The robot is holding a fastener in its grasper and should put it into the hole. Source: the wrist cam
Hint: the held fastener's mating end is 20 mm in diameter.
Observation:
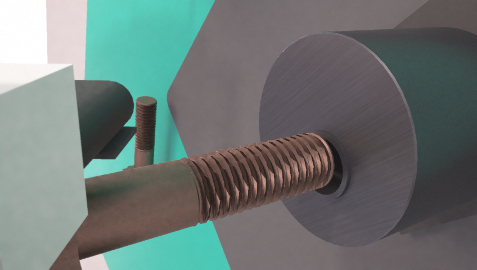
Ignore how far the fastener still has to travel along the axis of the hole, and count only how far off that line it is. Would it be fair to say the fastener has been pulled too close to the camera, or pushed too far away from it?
pulled
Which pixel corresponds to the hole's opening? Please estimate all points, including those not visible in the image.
[320, 165]
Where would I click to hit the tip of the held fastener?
[315, 159]
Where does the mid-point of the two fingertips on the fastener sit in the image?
[105, 209]
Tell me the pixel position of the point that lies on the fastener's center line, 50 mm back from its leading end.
[185, 192]
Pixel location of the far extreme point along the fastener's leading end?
[299, 164]
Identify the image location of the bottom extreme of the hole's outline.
[328, 194]
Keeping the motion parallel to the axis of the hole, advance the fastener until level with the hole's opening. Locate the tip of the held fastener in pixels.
[322, 157]
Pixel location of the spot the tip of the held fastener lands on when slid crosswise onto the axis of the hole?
[313, 167]
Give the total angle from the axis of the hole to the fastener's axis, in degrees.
0 degrees
